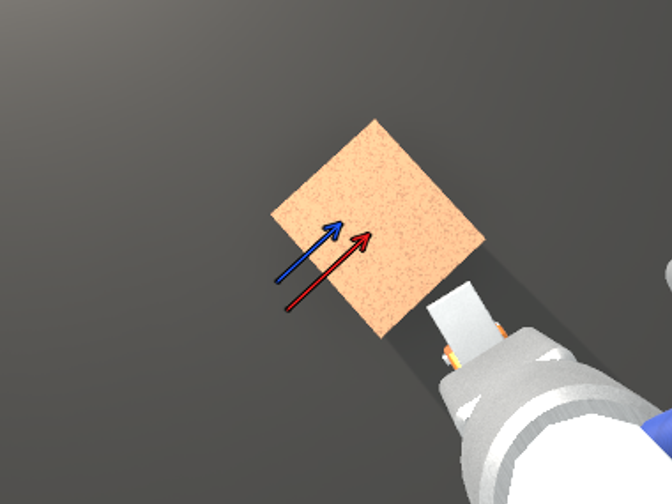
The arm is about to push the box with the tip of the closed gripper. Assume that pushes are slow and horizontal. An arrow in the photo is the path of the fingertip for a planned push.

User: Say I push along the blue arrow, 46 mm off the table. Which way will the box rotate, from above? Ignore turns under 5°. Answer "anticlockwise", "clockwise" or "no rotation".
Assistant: clockwise
